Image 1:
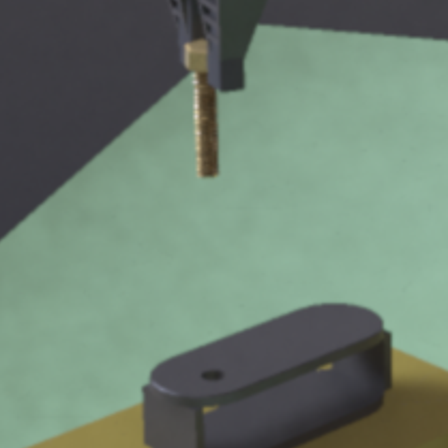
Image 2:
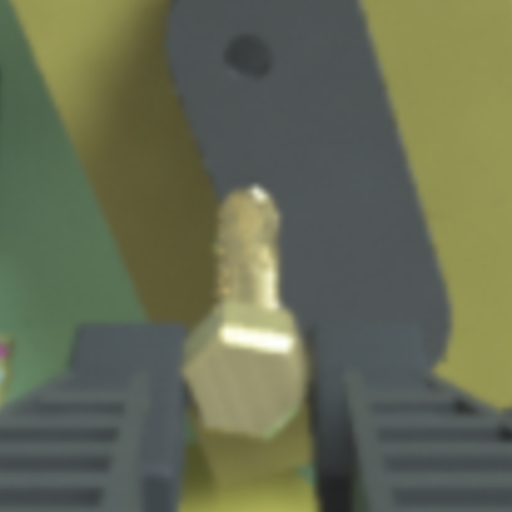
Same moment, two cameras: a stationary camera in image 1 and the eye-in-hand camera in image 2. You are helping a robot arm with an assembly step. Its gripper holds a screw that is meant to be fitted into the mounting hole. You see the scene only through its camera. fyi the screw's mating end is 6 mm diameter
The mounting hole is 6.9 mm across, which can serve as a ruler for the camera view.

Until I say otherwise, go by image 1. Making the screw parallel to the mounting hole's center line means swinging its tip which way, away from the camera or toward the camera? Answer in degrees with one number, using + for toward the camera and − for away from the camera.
0

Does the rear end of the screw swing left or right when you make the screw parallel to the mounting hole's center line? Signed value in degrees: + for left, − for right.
0

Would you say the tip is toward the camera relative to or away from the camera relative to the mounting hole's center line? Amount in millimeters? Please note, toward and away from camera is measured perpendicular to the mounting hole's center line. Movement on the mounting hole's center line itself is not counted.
0.0 mm
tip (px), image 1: (208, 174)
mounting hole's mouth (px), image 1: (213, 375)
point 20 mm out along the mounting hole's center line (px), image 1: (211, 307)
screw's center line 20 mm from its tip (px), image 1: (206, 102)
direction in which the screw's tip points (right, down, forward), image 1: [-0.02, 0.94, 0.35]
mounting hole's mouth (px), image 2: (248, 58)
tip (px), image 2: (247, 215)
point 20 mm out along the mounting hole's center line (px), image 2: (247, 101)
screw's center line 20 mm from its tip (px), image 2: (246, 300)
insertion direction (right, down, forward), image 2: [0.00, -0.48, 0.88]
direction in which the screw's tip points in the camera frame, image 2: [0.00, -0.48, 0.88]
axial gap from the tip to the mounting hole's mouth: 58.1 mm
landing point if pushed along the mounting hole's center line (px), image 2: (248, 58)
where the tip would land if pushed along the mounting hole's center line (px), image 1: (213, 375)
